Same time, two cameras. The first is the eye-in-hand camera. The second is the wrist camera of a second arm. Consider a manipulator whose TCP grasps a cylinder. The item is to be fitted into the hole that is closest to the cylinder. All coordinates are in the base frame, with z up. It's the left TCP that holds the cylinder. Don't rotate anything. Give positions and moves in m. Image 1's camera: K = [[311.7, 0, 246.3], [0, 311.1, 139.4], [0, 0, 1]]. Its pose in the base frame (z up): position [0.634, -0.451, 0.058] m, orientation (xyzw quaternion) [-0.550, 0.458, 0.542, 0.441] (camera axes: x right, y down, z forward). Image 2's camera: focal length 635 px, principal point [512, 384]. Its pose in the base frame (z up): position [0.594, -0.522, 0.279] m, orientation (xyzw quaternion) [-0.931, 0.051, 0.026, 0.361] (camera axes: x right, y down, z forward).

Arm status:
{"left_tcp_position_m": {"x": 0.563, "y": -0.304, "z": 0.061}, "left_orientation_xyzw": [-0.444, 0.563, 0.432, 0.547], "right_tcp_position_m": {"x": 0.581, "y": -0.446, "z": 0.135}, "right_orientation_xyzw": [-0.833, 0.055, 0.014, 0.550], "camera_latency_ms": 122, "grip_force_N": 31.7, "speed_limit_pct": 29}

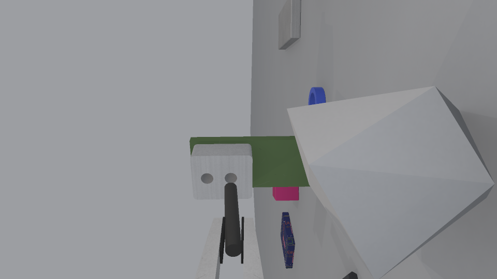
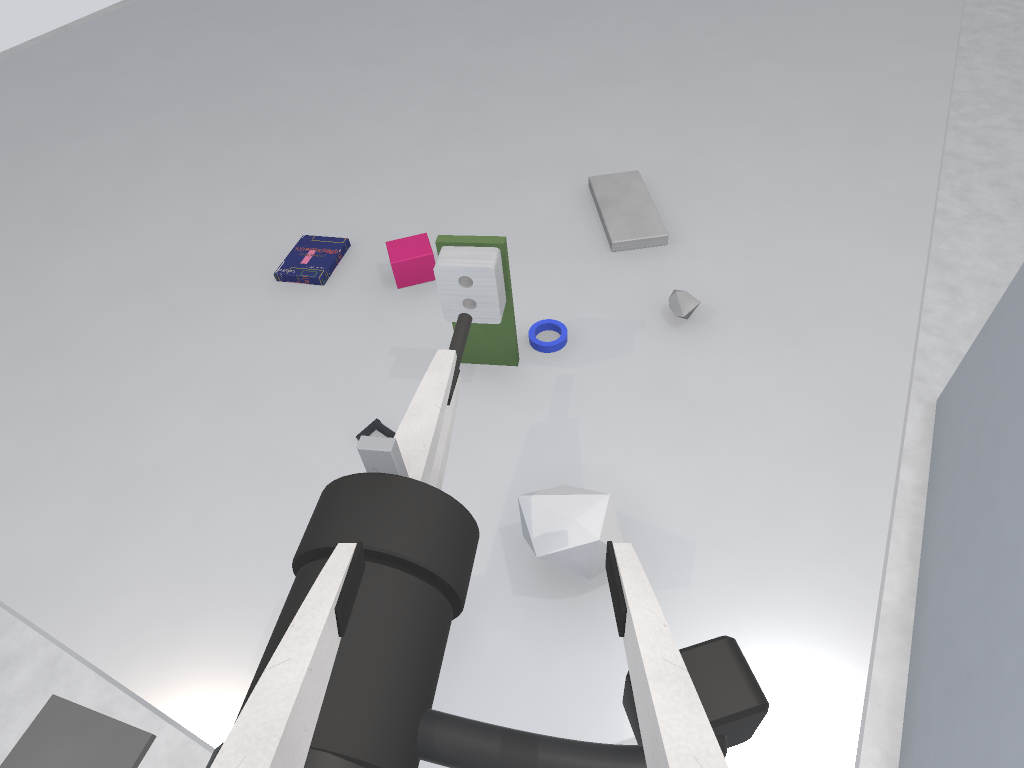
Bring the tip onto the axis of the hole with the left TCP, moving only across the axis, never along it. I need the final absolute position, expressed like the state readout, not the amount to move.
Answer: {"x": 0.563, "y": -0.304, "z": 0.061}
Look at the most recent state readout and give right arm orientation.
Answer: [-0.833, 0.055, 0.014, 0.550]
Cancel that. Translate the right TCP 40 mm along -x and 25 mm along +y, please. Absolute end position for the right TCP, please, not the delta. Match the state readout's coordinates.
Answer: {"x": 0.541, "y": -0.421, "z": 0.135}
